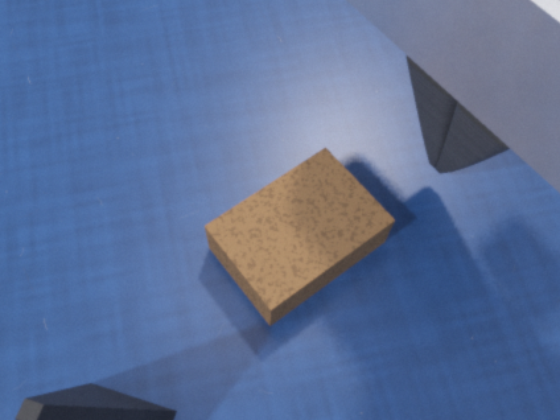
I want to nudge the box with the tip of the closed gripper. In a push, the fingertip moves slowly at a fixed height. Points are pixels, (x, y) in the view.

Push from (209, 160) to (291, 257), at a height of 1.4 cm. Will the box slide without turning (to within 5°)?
No.
